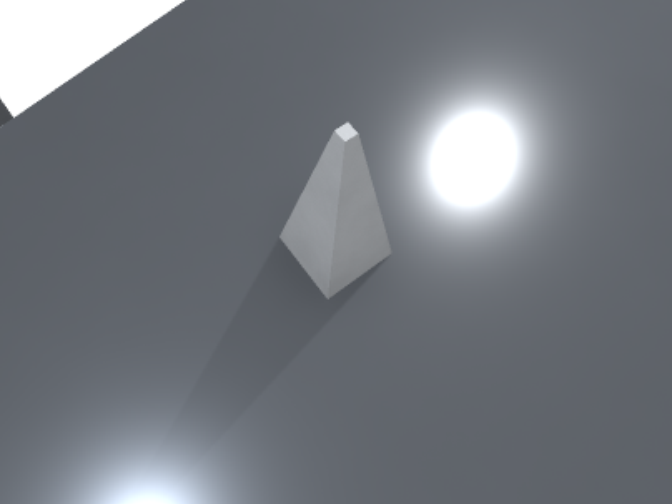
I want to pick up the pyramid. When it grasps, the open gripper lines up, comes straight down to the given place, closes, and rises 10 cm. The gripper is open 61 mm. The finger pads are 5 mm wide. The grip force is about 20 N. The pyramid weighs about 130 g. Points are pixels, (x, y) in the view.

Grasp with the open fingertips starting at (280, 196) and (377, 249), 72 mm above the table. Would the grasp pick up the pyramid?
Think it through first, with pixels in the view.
Way in: clear.
The fingers overlap it by 3 mm from their tips.
They only catch its edge, so the first finger pushes it aside.
Answer: No.
